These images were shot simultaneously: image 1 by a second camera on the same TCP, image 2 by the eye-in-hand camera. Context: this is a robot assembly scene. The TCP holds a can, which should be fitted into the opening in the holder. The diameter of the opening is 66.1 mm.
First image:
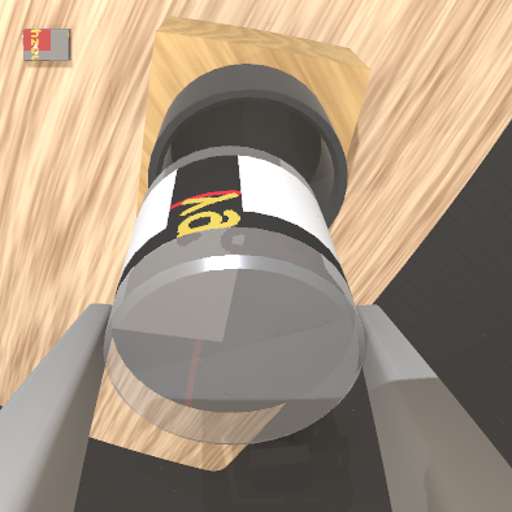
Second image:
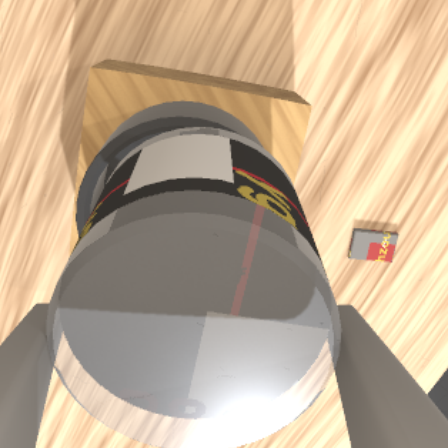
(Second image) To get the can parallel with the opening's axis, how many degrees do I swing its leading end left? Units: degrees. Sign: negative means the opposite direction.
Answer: 1.2

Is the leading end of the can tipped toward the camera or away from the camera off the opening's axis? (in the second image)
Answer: Toward

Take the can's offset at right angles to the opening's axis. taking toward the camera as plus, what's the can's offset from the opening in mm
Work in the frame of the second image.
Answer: +8 mm

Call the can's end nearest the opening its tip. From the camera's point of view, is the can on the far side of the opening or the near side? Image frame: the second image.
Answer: The near side
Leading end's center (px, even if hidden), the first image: (229, 230)
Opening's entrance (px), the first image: (248, 185)
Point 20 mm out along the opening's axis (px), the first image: (249, 212)
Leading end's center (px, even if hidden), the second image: (199, 223)
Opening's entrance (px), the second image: (180, 222)
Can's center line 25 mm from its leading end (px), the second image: (197, 260)
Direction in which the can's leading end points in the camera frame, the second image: [0.03, -0.42, 0.91]
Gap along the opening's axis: 20 mm
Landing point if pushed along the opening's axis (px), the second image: (199, 203)
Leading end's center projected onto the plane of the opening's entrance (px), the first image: (229, 202)

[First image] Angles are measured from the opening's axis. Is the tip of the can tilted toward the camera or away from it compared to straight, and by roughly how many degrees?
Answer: Away from the camera, 3.0°

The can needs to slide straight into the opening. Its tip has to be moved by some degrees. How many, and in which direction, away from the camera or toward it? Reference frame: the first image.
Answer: 3.0 degrees, toward the camera.

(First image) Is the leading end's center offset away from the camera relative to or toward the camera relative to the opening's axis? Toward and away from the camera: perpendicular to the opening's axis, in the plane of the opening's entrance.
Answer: Away

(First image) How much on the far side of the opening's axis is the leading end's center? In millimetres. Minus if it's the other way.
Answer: 7

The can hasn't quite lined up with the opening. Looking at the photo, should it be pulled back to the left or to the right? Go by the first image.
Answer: It should be pulled back to the right.

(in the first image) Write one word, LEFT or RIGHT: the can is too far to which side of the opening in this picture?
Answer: LEFT
